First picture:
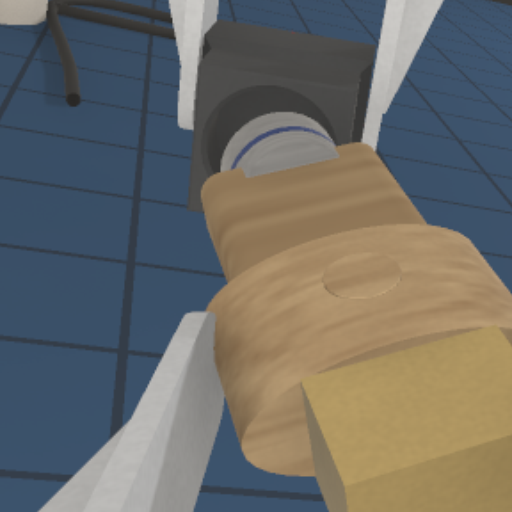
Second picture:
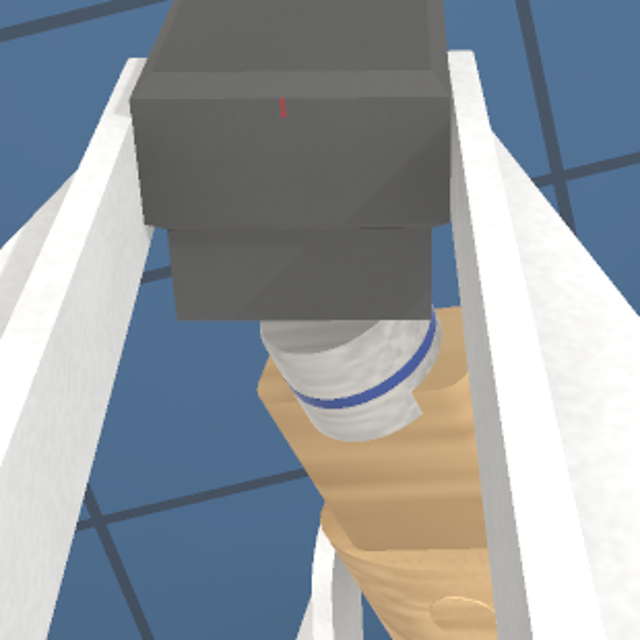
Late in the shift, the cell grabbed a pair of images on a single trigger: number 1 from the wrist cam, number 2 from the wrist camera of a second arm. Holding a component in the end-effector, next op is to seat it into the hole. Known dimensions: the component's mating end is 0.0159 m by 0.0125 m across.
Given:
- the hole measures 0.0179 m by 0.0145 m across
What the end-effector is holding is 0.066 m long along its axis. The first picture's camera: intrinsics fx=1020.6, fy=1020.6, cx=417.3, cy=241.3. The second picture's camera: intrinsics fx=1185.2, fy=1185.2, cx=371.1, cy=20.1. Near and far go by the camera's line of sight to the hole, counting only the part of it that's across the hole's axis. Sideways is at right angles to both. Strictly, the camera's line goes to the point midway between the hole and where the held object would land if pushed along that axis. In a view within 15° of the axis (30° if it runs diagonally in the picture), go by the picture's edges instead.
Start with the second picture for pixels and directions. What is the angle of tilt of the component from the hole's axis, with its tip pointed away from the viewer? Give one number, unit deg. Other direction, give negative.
-3
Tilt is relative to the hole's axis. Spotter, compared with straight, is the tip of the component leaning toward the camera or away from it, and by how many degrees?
Toward the camera, 3°
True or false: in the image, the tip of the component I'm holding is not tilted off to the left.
False
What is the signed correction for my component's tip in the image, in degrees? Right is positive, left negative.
22°
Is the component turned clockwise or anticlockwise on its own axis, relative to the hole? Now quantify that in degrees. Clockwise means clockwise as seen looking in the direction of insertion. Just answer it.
anticlockwise, 15 deg
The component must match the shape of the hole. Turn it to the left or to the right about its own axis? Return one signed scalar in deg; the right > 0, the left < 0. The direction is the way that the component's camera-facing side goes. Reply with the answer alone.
15
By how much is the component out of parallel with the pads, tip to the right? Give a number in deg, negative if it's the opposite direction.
-20
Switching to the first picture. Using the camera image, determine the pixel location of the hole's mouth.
(269, 152)
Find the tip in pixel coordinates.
(277, 163)
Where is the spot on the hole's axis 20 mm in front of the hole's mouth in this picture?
(247, 203)
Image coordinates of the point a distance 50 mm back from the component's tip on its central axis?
(397, 388)
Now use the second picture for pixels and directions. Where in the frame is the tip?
(332, 292)
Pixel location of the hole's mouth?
(312, 249)
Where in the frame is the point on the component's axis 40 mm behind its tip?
(476, 550)
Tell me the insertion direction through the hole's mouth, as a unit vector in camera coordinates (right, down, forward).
[-0.02, -0.91, -0.40]
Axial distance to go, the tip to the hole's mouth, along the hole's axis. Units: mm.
5 mm
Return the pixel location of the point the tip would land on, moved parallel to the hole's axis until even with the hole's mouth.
(330, 251)
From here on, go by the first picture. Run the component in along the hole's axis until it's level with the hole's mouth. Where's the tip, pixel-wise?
(282, 152)
